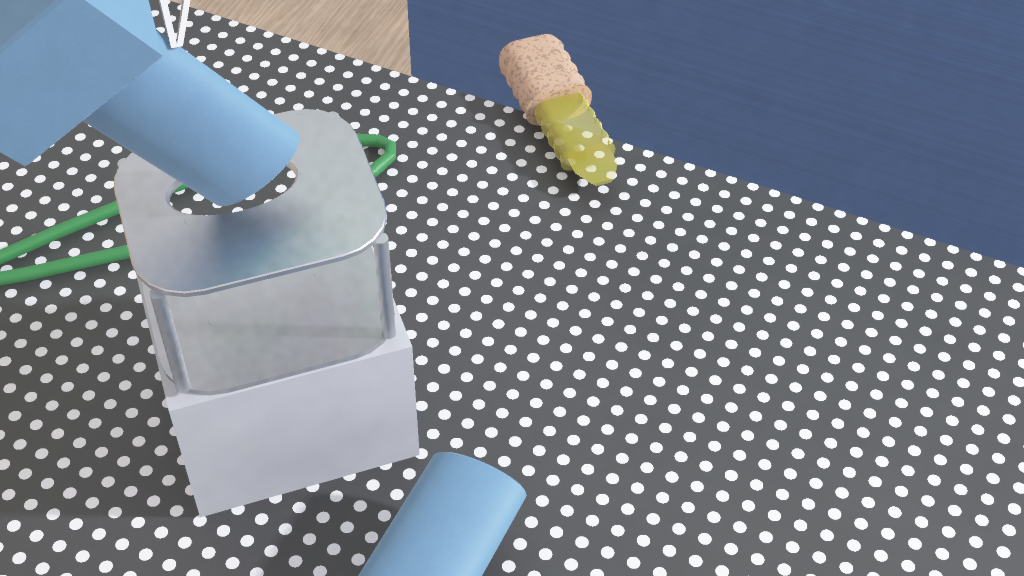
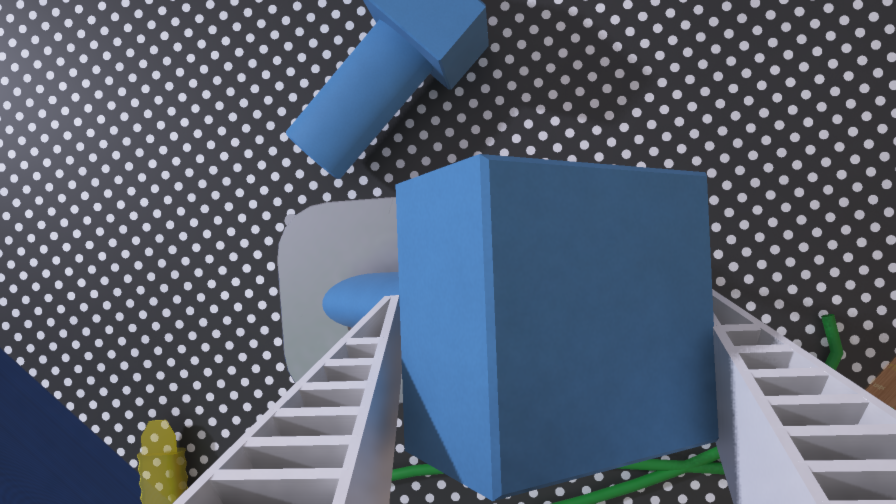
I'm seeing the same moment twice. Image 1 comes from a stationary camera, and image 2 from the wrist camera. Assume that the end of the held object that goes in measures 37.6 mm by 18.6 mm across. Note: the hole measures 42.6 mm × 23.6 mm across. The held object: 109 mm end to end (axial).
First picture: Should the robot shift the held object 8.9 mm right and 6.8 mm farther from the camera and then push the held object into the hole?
No. That move goes the wrong way. Tilt the held object's tail end 35 degrees right and 5 degrees farther from the camera, pivoting on its tip. Roll it 2 degrees counterclockwise, as seen from its tail end. Move the held object 8.9 mm left and 6.8 mm farther from the camera. Then slide it straight in.
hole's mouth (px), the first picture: (232, 184)
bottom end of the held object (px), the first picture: (257, 169)
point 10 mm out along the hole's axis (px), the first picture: (228, 163)
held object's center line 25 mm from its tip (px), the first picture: (204, 133)
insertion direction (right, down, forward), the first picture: [-0.01, 0.65, 0.76]
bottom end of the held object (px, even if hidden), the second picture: (376, 300)
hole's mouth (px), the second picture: (408, 318)
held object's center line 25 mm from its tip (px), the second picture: (408, 302)
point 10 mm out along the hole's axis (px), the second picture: (403, 321)
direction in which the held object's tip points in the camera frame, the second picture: [-0.49, 0.04, 0.87]
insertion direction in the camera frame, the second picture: [0.09, -0.02, 1.00]
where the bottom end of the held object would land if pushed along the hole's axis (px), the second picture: (383, 297)
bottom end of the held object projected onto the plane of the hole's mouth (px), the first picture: (261, 194)
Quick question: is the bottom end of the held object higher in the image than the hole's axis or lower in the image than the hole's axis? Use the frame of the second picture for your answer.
higher
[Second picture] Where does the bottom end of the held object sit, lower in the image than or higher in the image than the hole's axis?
higher
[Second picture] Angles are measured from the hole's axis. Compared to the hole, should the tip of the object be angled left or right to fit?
Right.
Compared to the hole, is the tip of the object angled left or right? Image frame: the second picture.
Left.
